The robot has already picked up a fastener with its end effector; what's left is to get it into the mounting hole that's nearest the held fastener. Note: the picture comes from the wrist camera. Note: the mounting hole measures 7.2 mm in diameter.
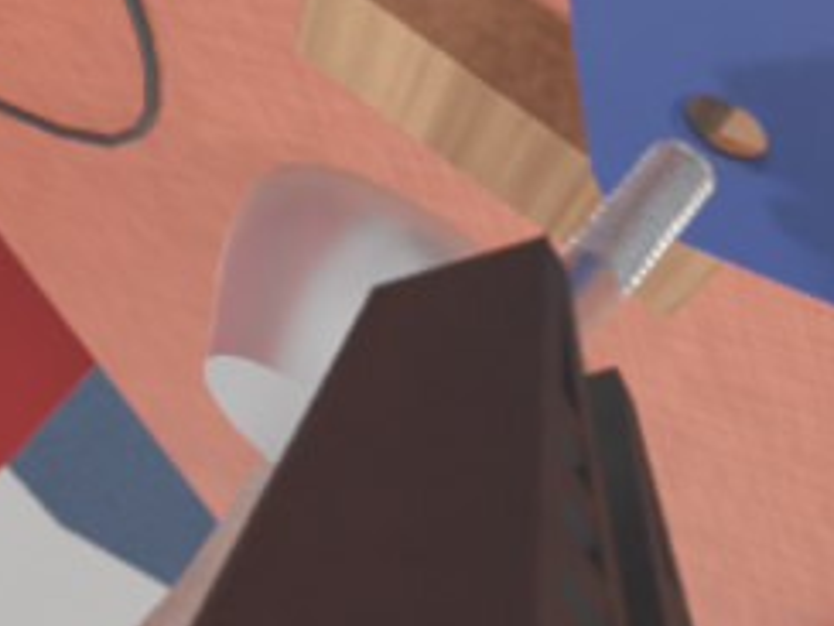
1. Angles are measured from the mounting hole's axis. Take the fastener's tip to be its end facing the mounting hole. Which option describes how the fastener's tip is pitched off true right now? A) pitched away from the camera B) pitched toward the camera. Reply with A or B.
A

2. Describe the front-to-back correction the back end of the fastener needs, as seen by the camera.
Leaning away from the camera

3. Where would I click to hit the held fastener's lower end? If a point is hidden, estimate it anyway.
[683, 166]

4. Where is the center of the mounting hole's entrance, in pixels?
[719, 135]

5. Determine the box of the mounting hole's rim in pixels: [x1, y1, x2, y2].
[679, 100, 760, 168]

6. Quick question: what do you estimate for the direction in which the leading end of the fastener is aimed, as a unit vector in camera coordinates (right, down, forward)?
[0.58, -0.62, 0.53]

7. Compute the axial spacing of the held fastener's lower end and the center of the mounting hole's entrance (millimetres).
3.8 mm

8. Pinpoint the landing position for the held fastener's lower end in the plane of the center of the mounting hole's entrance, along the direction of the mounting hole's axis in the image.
[706, 133]

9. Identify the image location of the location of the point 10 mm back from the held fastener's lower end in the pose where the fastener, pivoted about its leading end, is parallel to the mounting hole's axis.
[619, 258]
